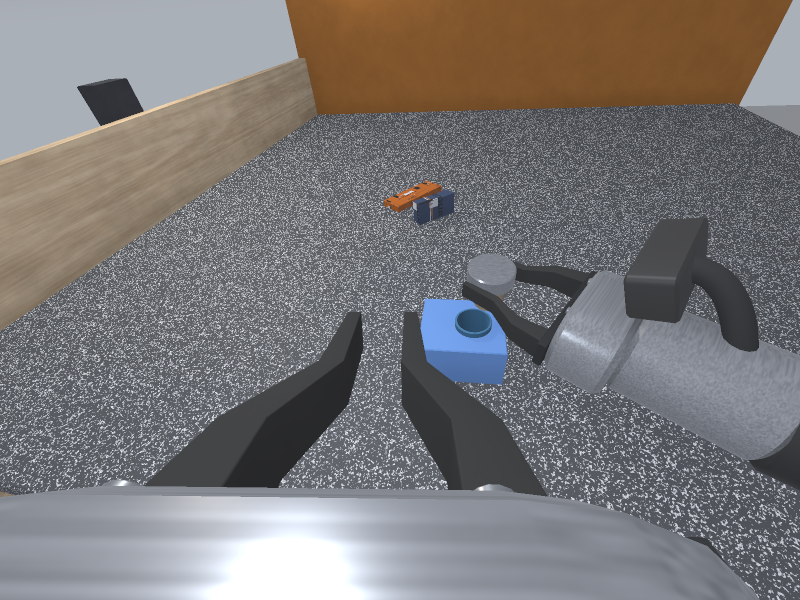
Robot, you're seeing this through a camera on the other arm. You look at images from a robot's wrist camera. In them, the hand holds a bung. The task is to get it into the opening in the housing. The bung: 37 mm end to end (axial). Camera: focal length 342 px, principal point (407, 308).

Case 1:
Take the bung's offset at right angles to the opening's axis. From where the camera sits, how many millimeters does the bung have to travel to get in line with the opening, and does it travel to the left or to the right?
10 mm, to the left
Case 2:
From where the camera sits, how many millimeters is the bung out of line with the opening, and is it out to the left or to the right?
10 mm, to the right
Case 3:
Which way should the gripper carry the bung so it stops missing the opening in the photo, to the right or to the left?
It should carry it to the left.
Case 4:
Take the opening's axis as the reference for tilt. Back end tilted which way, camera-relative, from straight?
Toward the camera.
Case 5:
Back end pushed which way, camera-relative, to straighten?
Away from the camera.
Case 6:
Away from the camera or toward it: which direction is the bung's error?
Away from the camera.
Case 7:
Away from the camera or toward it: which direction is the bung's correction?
Toward the camera.
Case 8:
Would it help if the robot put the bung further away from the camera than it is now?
No
